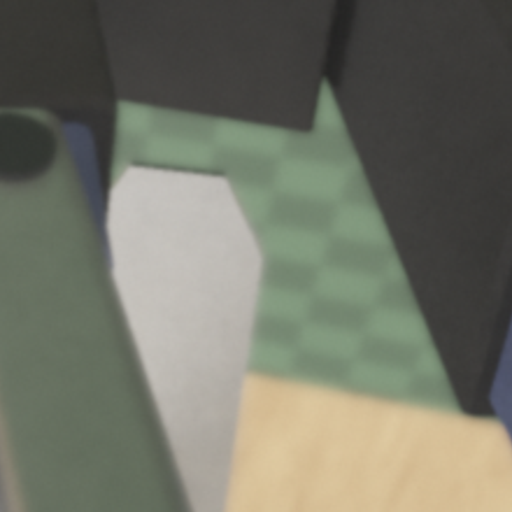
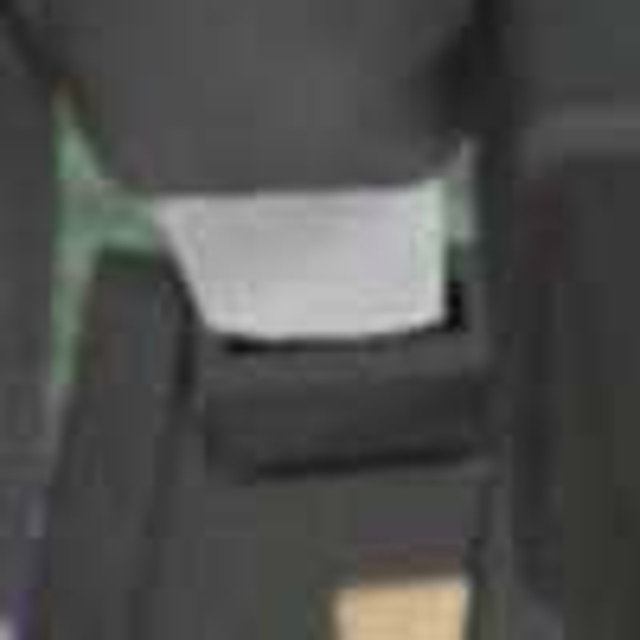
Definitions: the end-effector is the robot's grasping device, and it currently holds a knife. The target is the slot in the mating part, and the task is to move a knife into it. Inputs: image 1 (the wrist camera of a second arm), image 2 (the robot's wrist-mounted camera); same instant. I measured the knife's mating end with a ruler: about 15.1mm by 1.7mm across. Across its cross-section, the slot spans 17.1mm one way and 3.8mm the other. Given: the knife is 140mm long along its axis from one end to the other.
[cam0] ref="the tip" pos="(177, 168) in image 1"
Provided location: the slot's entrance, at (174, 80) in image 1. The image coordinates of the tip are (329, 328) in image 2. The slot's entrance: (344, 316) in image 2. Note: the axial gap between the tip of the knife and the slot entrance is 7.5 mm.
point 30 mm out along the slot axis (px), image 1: (141, 339)
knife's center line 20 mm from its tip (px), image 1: (160, 339)
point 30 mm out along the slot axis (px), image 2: (340, 235)
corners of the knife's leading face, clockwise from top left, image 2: (272, 324), (386, 320), (387, 333), (273, 337)
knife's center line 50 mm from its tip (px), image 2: (296, 177)
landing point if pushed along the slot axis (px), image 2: (331, 346)
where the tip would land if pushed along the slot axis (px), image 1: (186, 97)
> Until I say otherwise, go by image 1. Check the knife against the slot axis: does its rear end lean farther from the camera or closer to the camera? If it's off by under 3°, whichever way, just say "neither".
neither
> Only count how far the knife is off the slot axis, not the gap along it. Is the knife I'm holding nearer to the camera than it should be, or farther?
It's nearer than it should be.
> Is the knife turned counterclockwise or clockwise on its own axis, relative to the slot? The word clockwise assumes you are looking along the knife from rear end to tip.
clockwise
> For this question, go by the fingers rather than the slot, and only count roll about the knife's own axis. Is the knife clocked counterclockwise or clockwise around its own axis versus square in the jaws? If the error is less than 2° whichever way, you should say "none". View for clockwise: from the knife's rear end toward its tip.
none
